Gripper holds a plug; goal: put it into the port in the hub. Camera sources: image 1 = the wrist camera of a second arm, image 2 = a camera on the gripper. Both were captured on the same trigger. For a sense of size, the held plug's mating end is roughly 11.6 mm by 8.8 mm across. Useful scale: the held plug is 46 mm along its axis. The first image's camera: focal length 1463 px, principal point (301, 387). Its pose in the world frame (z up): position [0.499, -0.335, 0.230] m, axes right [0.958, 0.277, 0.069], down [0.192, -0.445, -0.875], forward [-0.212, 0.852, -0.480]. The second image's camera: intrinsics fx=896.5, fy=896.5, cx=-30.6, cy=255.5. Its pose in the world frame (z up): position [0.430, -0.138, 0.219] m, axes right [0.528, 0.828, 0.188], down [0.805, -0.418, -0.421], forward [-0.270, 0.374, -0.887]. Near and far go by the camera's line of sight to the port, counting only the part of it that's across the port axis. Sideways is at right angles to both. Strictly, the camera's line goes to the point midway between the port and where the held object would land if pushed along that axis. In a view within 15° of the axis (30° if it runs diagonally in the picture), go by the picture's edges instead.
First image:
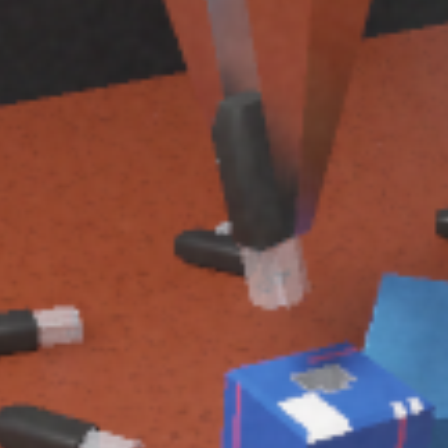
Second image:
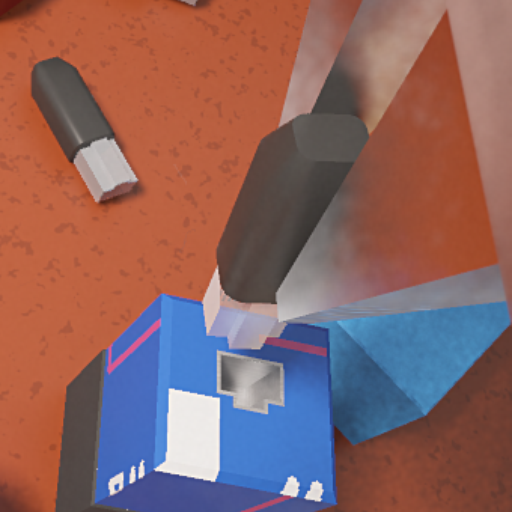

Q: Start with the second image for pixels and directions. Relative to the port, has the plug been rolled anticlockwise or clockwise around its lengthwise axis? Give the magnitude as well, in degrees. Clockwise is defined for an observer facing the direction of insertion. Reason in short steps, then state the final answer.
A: Across its tip, its midline runs from (204, 319) to (274, 320)
Matched to the port, that would run from (204, 316) to (275, 323)
So it's rolled about 6° anticlockwise
Answer: anticlockwise, 6°

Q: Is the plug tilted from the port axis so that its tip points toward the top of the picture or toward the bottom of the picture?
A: down

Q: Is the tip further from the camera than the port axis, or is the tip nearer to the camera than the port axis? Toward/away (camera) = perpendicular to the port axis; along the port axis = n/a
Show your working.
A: The second image: tip at (239, 319), port at (250, 378)
The first image: tip at (280, 297), port at (322, 378)
Let g be the gap along the axis, d the offset away from the second image's camera, and s the offset downward in the second image
s ≈ -9.2 mm
In the second image it looks 4.1 mm out along the axis: 0.55 g + 0.84 d + 0.04 s = 4.1
In the first image it looks 17.0 mm out along the axis: 0.88 g + 0.46 d - 0.09 s = 17.0
Solving: g = 23.7 mm, d = -10.2 mm
Answer: nearer

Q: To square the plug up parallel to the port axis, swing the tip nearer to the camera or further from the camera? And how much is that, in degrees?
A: nearer, 5°
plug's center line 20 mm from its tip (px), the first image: (264, 214)
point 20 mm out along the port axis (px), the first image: (329, 300)
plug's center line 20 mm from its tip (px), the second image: (273, 253)
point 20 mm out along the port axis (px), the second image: (304, 343)
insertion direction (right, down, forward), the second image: [-0.19, 0.42, 0.89]
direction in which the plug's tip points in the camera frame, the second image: [0.01, 0.55, 0.84]
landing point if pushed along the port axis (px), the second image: (182, 364)
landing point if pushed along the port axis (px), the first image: (274, 391)

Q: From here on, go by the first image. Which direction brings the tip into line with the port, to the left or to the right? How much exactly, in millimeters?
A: right, 11.1 mm

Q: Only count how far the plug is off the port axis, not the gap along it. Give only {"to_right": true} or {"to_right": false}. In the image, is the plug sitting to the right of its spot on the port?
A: {"to_right": false}

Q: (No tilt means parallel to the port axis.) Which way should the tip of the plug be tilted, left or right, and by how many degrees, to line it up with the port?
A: Left, 13 degrees

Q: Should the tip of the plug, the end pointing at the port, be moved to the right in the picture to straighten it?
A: No
